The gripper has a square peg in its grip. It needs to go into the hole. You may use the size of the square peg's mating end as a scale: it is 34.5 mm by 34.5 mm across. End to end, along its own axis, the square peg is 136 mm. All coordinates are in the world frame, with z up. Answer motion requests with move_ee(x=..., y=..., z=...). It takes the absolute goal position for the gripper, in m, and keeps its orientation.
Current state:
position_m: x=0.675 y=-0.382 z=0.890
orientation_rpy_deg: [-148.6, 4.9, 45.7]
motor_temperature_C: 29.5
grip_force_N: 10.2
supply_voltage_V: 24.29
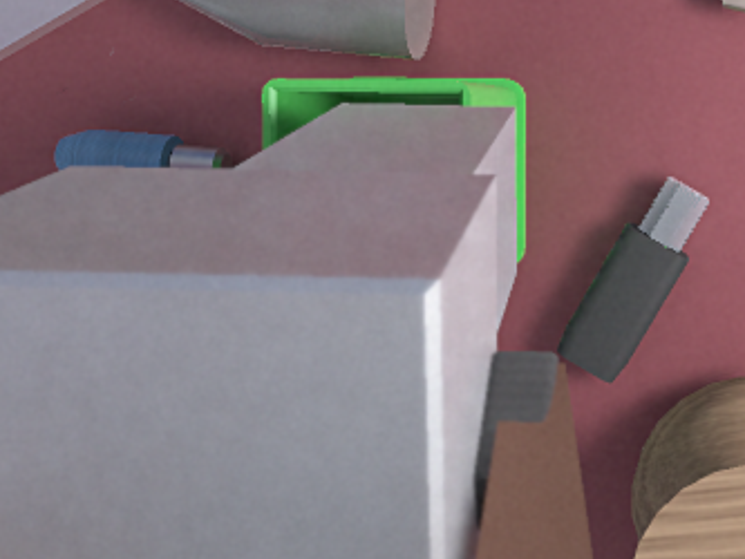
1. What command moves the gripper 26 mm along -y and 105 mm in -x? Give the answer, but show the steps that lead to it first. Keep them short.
Now at x=0.675 y=-0.382 z=0.890
Move by x=-0.105 y=-0.026 z=0.000
x: 0.675 - 0.105 = 0.570
y: -0.382 - 0.026 = -0.408
z: 0.890 + 0.000 = 0.890
Answer: move_ee(x=0.570, y=-0.408, z=0.890)
